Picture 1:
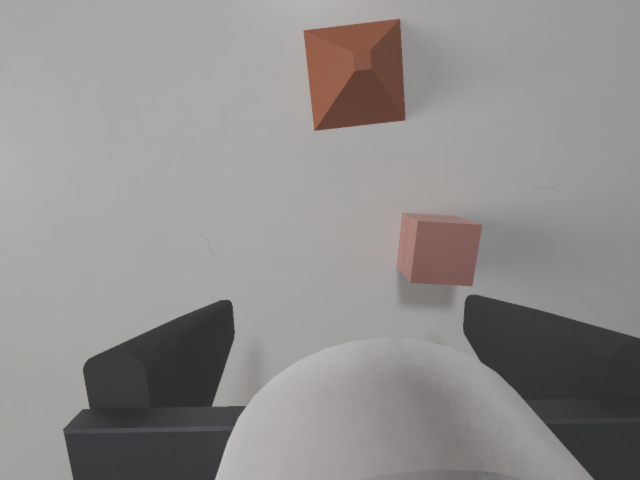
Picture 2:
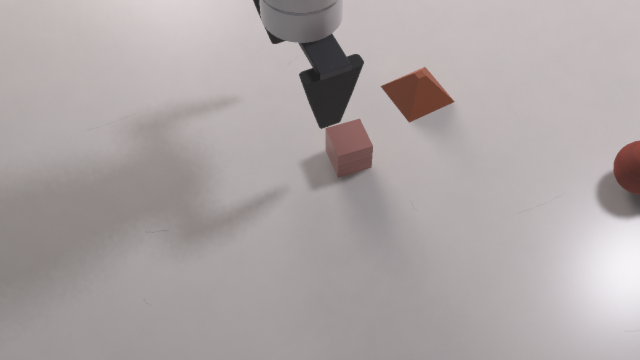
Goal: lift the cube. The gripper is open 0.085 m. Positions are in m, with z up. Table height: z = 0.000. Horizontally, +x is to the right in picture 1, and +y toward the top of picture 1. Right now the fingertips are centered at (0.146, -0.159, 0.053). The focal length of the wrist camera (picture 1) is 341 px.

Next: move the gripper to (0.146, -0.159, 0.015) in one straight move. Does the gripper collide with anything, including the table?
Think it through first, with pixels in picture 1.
Path of the gripper's tip: (348, 317) to (342, 283)
Height above the table: 0.053 m to 0.015 m
After 0.026 m, a finger hits the cube at (449, 279).
Answer: Yes.

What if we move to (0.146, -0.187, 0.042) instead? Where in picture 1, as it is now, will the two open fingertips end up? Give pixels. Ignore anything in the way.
(243, 371) and (447, 366)

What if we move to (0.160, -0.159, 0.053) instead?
(271, 319) and (500, 314)

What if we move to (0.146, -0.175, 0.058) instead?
(232, 367) and (466, 362)

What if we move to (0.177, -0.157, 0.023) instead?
(316, 288) and (503, 284)

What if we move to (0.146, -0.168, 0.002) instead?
(258, 294) and (421, 290)

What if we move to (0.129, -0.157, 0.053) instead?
(185, 316) and (416, 311)

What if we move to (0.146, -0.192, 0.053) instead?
(238, 399) and (456, 395)
